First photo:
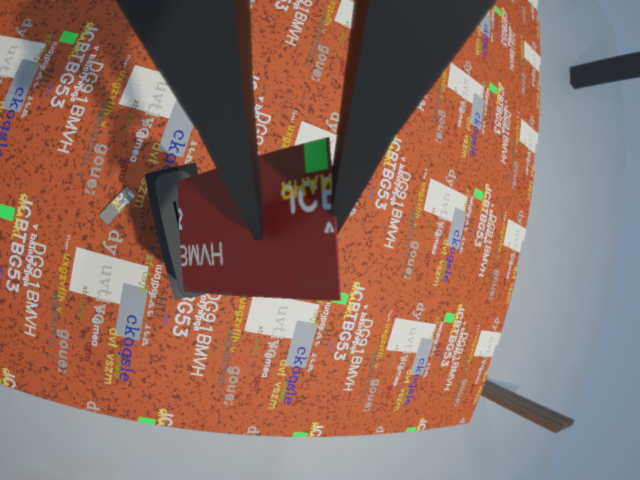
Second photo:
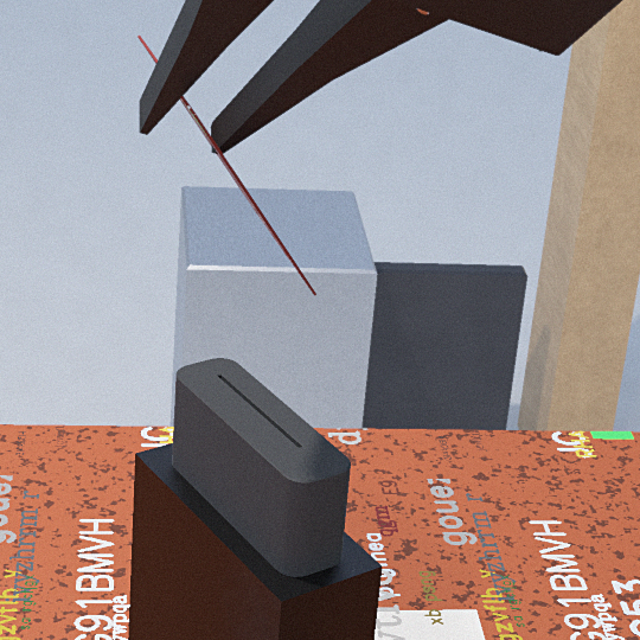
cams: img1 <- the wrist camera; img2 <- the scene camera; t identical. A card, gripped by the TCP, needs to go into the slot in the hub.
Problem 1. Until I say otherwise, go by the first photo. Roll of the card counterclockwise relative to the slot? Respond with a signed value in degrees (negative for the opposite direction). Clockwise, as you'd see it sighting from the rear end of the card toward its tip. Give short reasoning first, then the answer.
Across its tip, its midline runs from (178, 183) to (184, 289)
Matched to the slot, that would run from (169, 184) to (192, 286)
So it's rolled about 12° clockwise
So: -12

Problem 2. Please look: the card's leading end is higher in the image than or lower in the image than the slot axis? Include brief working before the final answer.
Tip at (180, 236), slot at (183, 241)
Gap along the axis ≈ 66.2 mm
Pushed straight in, it lands at (179, 229)
Its miss has a component of 12.0 px up in the image
Scale that way ≈ 1.49 px/mm
Offset = 12.0 / 1.49 = 8.1 mm
So: higher

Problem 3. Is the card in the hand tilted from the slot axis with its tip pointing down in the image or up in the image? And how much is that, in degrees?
down, 6°

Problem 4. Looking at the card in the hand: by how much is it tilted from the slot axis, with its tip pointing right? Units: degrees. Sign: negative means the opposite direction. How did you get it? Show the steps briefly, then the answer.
Tip at (180, 236)
50 mm back along its center line: (253, 226)
If it were straight, that would be at (181, 245)
The difference has a component of 76.1 px right
At about 2.72 px/mm, that's 76.1 / 2.72 = 28.0 mm
Its rear end leans asin(28.0 / 50) = 34° that way, so its tip points left
So: -34

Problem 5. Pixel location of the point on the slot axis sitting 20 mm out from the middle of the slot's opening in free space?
(183, 244)

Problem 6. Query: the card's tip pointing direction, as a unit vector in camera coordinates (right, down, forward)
[-0.84, 0.06, 0.54]

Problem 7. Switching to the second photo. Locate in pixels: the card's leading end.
(285, 252)

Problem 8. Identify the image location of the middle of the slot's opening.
(259, 409)

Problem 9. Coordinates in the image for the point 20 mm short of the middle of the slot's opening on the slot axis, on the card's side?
(262, 360)

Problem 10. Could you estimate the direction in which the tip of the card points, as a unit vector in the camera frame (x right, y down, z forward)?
[0.40, 0.65, 0.64]

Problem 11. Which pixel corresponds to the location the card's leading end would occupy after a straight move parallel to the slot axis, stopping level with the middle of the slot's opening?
(272, 420)
